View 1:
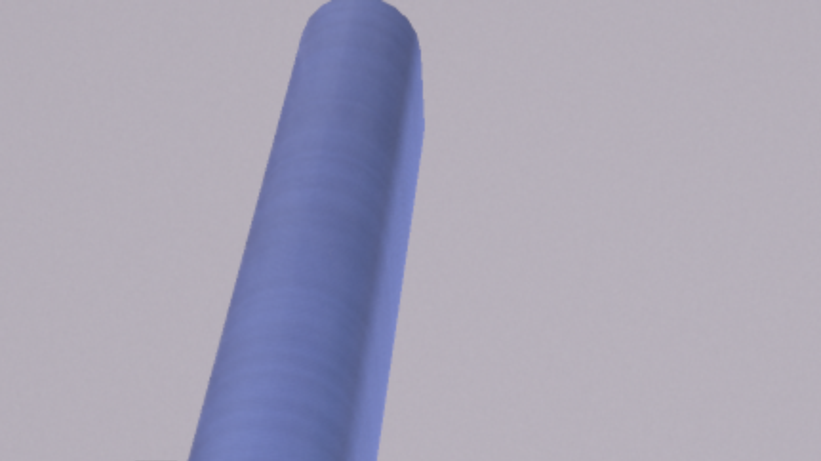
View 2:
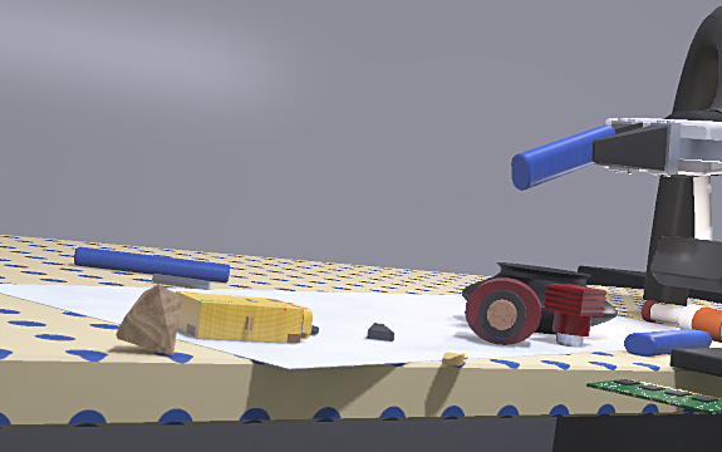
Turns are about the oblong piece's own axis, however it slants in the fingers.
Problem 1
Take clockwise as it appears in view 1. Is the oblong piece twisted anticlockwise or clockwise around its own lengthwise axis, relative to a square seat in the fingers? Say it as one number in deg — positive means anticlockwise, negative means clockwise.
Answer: 0
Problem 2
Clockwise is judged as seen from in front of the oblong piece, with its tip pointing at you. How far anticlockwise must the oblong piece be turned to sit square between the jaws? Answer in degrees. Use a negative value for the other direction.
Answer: 0
